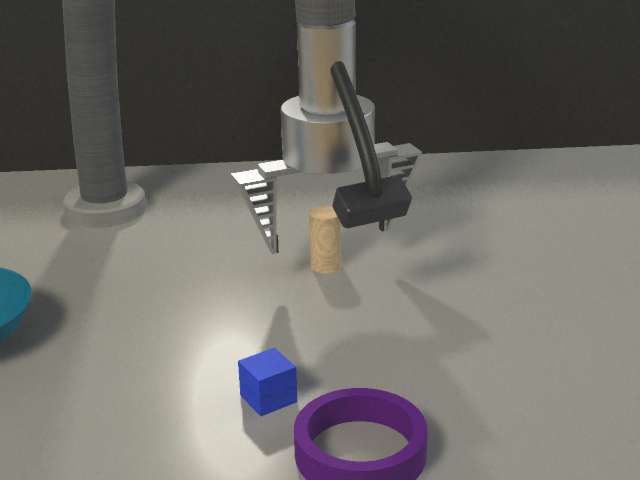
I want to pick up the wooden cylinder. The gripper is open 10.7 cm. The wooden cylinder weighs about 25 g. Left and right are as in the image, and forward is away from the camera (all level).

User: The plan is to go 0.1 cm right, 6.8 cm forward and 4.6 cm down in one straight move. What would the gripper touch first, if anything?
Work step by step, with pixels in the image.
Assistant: Path of the gripper's tip: (330, 240) to (331, 251)
Height above the table: 3.6 cm to -1.1 cm
After 6.4 cm, a finger hits the table at (280, 257).
Answer: The table
